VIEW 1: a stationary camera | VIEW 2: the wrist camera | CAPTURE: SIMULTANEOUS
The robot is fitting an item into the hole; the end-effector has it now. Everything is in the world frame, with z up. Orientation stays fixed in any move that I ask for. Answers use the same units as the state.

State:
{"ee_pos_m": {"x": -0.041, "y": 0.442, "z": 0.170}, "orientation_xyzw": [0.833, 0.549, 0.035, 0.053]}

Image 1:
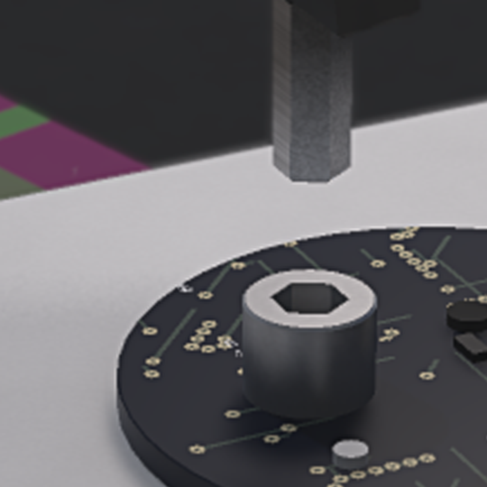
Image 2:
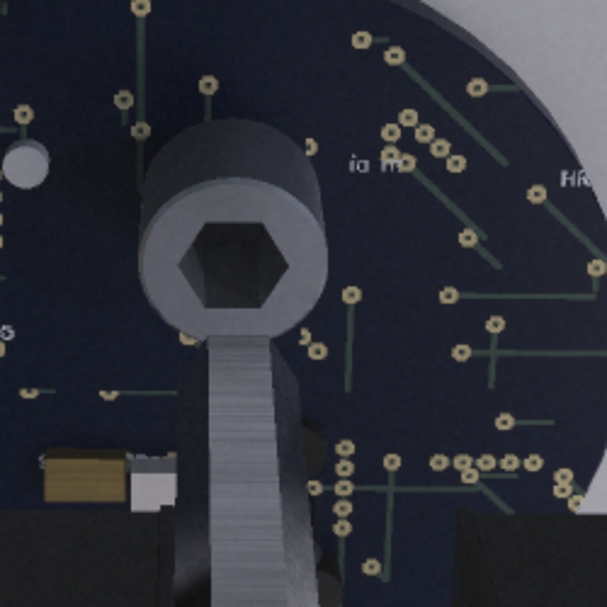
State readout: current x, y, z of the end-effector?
{"x": -0.041, "y": 0.442, "z": 0.170}
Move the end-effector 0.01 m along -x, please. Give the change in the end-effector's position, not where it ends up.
{"x": -0.010, "y": 0.000, "z": 0.000}
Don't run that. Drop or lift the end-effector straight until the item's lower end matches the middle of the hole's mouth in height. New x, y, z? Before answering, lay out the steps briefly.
Now at {"x": -0.041, "y": 0.442, "z": 0.170}
Move by {"x": 0.000, "y": 0.000, "z": -0.017}
x: -0.041 + 0.000 = -0.041
y: 0.442 + 0.000 = 0.442
z: 0.170 - 0.017 = 0.153
Answer: {"x": -0.041, "y": 0.442, "z": 0.153}
